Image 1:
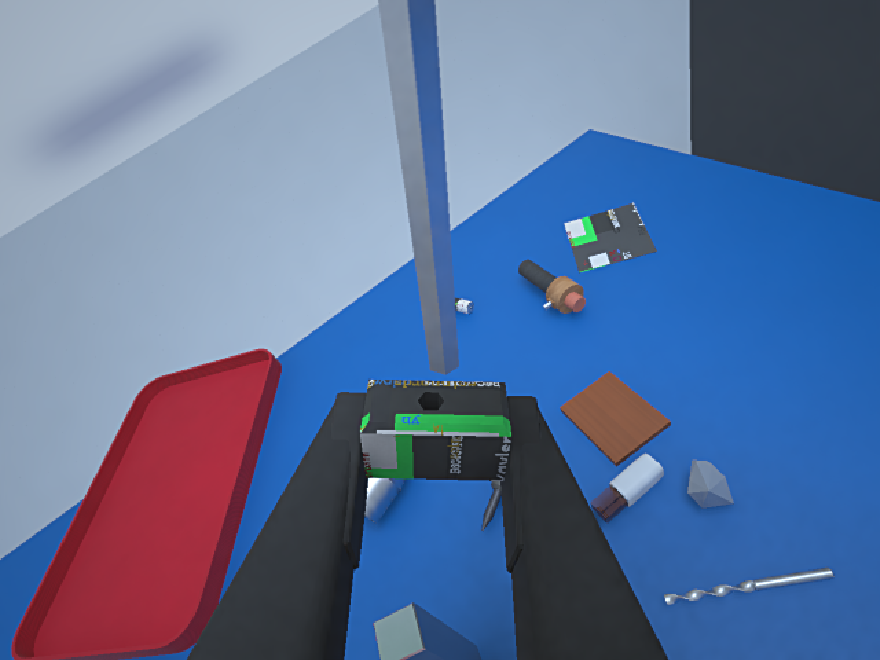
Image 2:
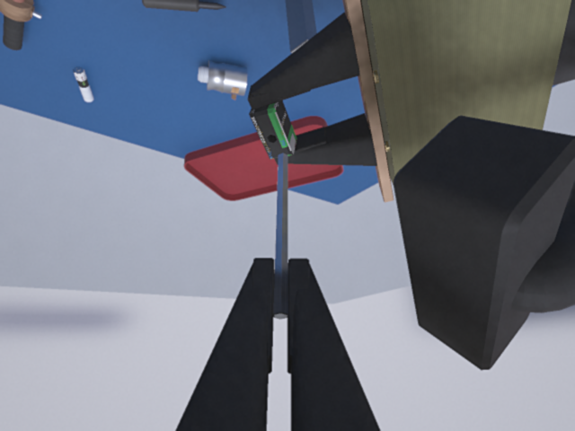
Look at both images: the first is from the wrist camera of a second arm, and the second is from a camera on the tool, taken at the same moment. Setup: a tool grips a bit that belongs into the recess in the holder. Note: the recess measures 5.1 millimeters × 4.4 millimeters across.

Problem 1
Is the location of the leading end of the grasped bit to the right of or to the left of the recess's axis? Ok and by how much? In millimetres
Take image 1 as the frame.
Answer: 2.0 mm right
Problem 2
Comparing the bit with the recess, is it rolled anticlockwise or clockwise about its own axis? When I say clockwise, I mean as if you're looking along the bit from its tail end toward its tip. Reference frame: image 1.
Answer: Clockwise
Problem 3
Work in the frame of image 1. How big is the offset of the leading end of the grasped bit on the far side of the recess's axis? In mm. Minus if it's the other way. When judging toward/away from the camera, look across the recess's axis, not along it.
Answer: -10.3
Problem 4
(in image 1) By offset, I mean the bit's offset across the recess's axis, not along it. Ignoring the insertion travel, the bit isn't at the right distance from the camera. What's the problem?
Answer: It's too close to the camera.
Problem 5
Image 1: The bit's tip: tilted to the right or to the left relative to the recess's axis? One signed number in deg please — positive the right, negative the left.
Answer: +5
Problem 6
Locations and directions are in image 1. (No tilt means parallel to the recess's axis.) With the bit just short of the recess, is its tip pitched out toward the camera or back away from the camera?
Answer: Back away from the camera
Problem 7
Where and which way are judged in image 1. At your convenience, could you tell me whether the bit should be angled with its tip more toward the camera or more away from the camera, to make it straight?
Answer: Toward
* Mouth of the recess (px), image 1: (431, 401)
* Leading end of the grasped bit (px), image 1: (443, 362)
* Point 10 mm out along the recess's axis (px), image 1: (431, 363)
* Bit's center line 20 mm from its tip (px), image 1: (433, 257)
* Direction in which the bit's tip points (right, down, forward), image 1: [0.07, 0.66, 0.75]
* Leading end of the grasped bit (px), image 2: (283, 156)
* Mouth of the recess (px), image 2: (272, 138)
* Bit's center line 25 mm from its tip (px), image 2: (282, 198)
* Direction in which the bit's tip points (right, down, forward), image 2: [0.00, -0.76, 0.65]
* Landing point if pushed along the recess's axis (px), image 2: (289, 131)
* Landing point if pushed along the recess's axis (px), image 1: (441, 446)
